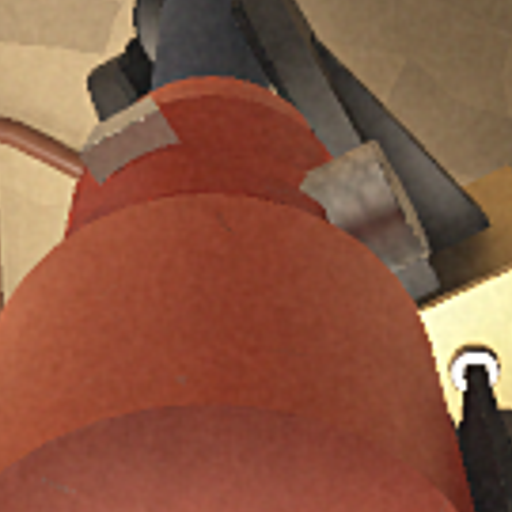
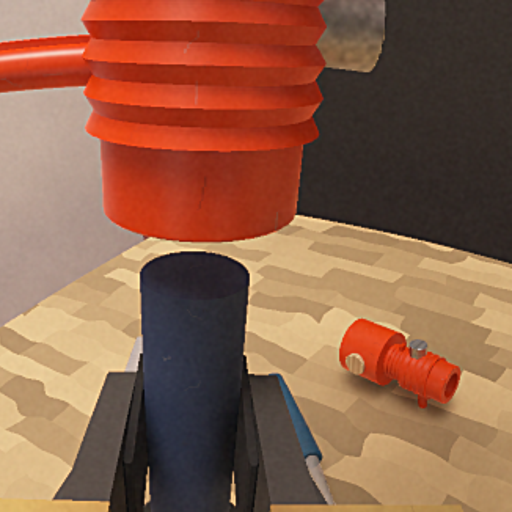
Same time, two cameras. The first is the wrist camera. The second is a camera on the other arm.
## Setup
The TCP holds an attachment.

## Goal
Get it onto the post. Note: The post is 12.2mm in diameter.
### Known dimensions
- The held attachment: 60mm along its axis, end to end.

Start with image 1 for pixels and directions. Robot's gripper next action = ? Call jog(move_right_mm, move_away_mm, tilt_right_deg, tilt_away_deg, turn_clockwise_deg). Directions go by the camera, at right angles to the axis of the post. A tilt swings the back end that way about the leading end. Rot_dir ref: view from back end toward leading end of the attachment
jog(-0.1, 0.4, 0, 0, 0)
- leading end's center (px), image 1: [211, 184]
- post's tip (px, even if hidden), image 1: [210, 155]
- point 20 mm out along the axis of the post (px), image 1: [209, 248]
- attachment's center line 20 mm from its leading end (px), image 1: [210, 289]
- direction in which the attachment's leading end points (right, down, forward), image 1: [-0.03, -0.62, 0.78]
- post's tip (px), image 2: [194, 273]
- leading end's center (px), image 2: [199, 206]
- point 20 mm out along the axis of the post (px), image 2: [199, 94]
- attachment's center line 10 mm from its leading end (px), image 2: [202, 114]
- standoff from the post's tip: 7.9 mm
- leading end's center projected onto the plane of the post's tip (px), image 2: [197, 272]
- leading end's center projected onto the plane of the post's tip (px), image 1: [211, 151]
